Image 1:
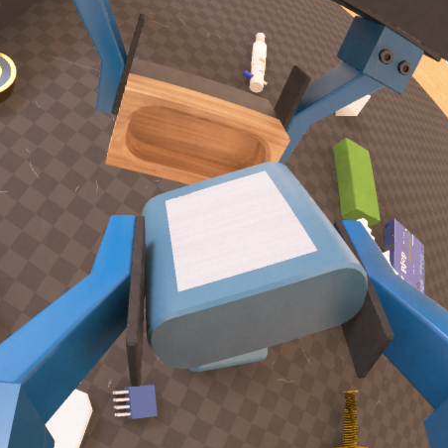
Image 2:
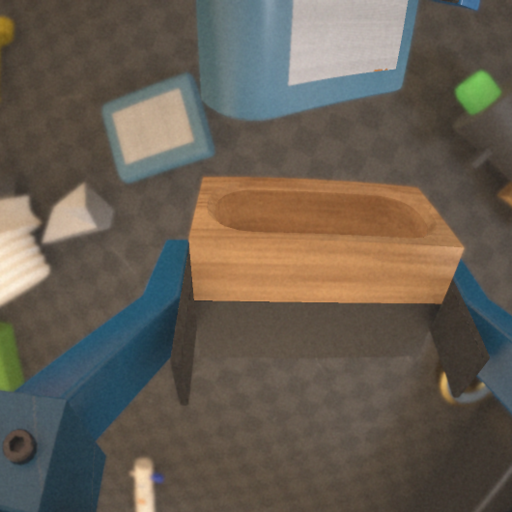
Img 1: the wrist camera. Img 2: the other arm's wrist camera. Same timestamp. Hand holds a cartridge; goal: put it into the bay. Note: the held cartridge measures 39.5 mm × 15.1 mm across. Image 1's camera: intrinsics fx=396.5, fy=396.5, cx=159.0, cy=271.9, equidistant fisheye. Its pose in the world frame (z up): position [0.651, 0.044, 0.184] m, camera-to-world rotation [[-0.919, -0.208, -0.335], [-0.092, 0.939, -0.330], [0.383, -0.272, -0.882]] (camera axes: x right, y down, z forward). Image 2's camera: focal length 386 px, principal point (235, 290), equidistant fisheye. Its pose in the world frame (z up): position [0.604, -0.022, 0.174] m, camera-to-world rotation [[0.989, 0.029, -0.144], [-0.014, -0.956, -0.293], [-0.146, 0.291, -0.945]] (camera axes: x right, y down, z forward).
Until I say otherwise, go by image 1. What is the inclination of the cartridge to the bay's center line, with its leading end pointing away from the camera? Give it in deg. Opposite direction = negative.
9.0
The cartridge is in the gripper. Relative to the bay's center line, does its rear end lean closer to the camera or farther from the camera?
Closer
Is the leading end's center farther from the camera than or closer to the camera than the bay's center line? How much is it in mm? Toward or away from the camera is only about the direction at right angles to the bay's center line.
Farther, 2.9 mm
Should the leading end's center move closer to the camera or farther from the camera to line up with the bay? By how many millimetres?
Closer, 2.9 mm
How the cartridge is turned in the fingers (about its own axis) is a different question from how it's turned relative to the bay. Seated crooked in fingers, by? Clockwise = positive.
-18.5°
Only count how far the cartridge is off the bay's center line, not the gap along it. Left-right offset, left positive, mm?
-3.5 mm
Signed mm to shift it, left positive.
3.5 mm
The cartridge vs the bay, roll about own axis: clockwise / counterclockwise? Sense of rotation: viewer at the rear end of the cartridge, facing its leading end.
Counterclockwise
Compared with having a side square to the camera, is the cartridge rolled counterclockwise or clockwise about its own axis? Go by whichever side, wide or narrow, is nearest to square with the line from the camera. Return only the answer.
Clockwise
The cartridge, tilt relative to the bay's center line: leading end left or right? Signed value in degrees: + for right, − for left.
-5.3
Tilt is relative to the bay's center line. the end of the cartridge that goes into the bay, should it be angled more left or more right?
right
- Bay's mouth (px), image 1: (197, 150)
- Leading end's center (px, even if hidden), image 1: (219, 202)
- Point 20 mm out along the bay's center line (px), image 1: (203, 189)
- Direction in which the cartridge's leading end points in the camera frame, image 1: [-0.05, -0.61, 0.79]
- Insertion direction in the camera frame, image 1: [0.00, -0.74, 0.67]
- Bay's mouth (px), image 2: (325, 205)
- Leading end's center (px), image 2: (312, 87)
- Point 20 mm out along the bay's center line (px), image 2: (338, 104)
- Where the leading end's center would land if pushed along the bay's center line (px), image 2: (302, 202)
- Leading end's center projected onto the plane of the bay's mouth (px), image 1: (210, 156)
